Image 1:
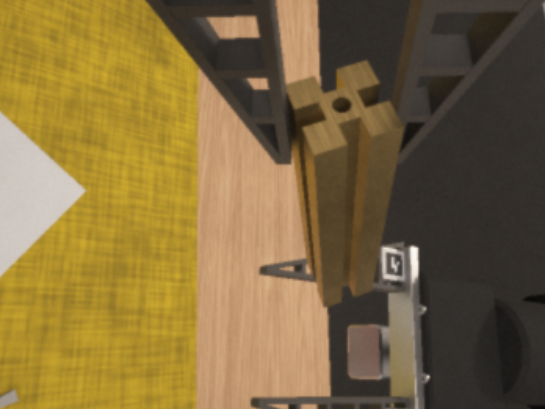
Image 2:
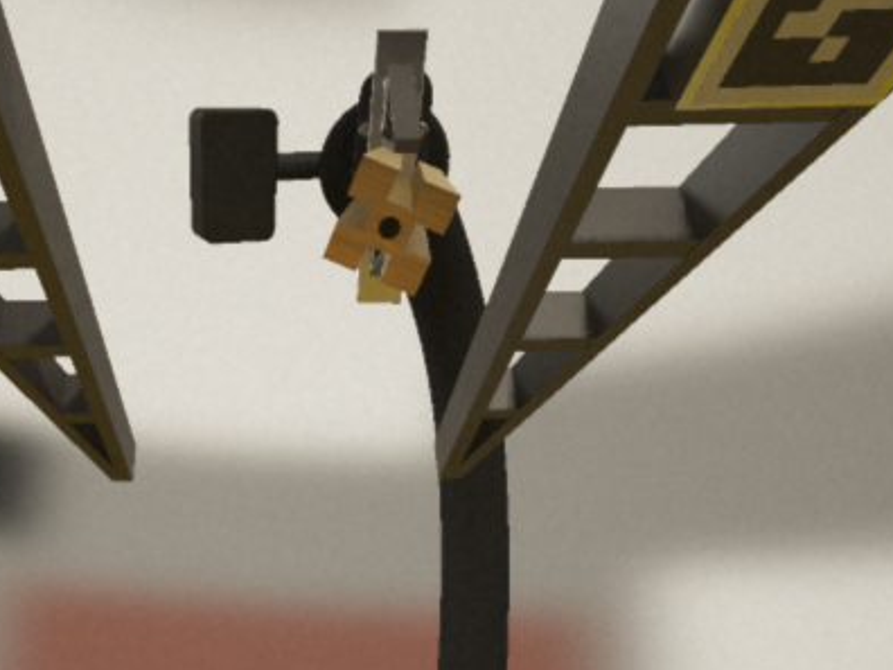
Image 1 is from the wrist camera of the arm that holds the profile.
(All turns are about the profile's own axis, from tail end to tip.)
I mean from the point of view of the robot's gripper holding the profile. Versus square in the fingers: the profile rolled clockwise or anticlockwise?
Anticlockwise

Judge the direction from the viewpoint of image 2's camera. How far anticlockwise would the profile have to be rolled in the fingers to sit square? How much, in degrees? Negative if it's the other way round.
19.9
